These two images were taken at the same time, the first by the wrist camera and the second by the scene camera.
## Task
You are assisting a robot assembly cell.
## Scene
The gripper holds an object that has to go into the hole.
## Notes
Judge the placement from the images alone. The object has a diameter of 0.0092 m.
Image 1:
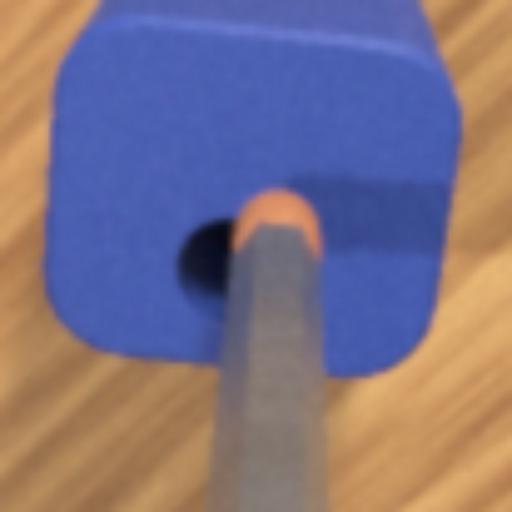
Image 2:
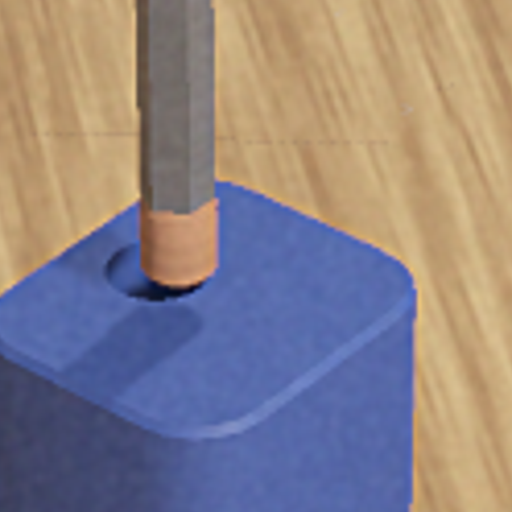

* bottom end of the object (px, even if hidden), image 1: (277, 229)
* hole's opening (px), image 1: (231, 270)
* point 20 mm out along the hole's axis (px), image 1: (224, 331)
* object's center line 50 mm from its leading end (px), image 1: (271, 407)
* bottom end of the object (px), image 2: (178, 269)
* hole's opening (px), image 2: (156, 270)
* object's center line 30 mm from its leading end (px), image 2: (175, 60)
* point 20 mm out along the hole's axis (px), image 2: (155, 134)
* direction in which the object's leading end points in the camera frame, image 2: [0.06, 0.83, 0.55]
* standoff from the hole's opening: 6.1 mm
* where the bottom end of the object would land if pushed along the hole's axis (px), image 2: (178, 310)
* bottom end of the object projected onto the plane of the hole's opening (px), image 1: (278, 213)

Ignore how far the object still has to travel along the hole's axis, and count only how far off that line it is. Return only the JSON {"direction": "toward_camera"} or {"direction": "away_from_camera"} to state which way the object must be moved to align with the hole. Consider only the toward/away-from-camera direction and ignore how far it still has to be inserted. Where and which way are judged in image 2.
{"direction": "away_from_camera"}

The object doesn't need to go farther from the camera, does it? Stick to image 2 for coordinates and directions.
Yes, it does.

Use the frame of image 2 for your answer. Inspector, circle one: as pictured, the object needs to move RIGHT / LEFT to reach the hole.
Left
